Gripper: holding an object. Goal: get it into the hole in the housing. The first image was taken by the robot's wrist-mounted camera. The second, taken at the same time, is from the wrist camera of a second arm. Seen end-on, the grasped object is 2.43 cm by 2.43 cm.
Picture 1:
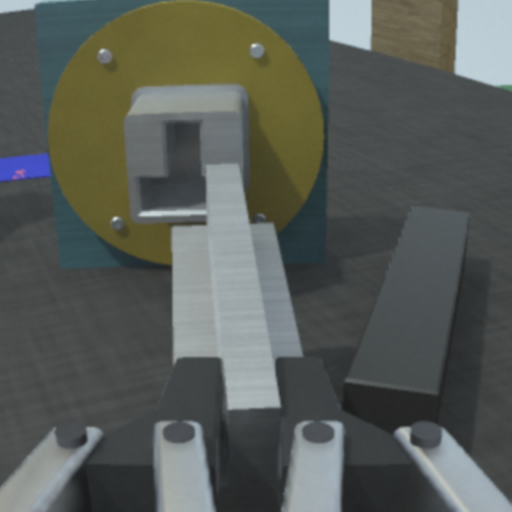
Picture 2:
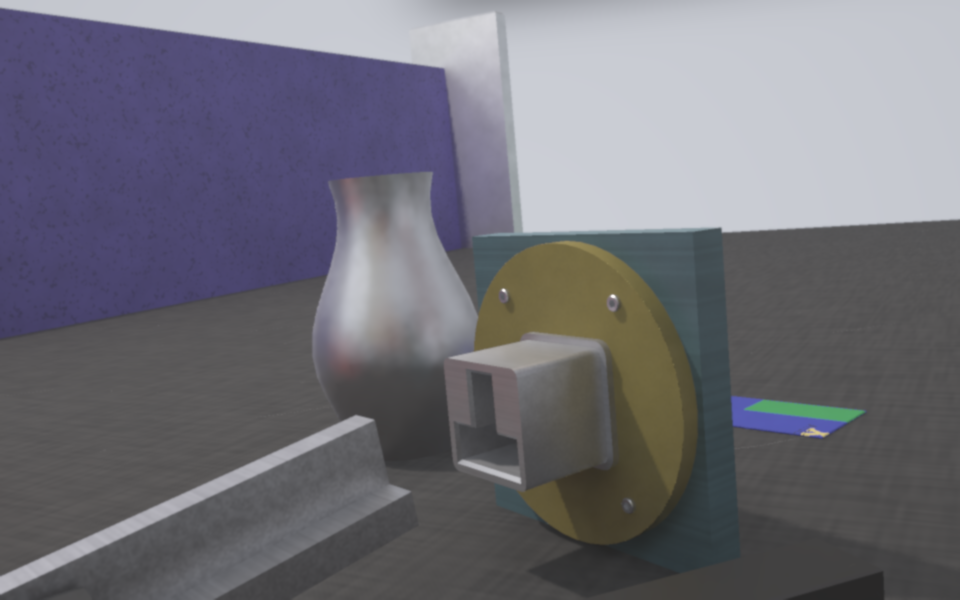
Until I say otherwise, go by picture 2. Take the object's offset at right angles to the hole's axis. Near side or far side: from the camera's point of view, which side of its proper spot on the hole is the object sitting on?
Near side

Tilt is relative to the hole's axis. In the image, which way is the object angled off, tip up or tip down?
Tip up

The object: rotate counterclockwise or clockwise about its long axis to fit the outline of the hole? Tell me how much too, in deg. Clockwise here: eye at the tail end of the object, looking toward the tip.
Counterclockwise, 1°

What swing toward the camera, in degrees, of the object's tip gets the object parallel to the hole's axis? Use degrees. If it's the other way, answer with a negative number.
+2

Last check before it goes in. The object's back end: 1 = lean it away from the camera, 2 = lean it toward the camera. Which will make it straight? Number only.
1

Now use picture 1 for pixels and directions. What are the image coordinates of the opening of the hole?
x=184, y=168

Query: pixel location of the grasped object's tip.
x=222, y=210

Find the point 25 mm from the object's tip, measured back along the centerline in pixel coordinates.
x=229, y=264

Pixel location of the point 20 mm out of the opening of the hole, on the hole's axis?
x=178, y=189

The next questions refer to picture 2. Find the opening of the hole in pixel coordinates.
x=483, y=422

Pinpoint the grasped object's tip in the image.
x=376, y=466

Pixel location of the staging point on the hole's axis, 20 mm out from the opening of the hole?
x=421, y=439

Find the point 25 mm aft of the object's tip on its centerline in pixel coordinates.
x=283, y=513

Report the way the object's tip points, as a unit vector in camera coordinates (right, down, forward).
[0.72, -0.29, 0.63]

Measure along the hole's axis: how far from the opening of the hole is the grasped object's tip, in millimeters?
40.3 mm

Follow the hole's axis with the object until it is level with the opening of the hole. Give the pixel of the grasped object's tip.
x=510, y=426

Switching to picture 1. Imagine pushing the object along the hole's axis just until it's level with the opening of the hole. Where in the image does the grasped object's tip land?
x=226, y=164
